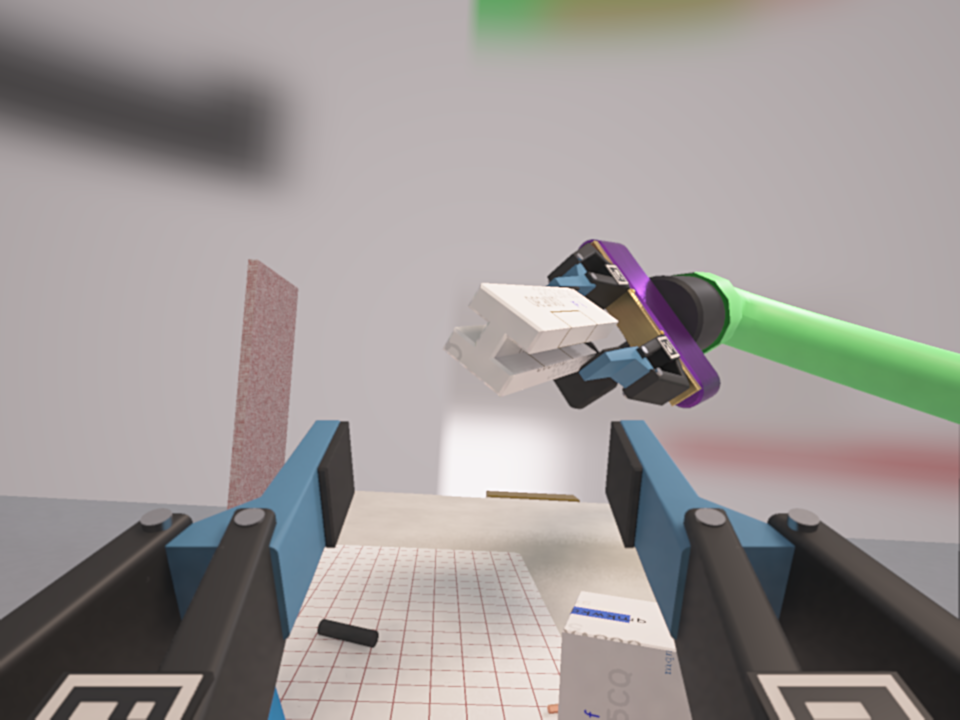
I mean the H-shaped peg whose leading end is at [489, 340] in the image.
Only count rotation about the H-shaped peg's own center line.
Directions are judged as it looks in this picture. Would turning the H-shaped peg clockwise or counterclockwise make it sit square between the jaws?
Clockwise
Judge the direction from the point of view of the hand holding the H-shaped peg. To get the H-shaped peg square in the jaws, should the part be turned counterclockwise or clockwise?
Counterclockwise
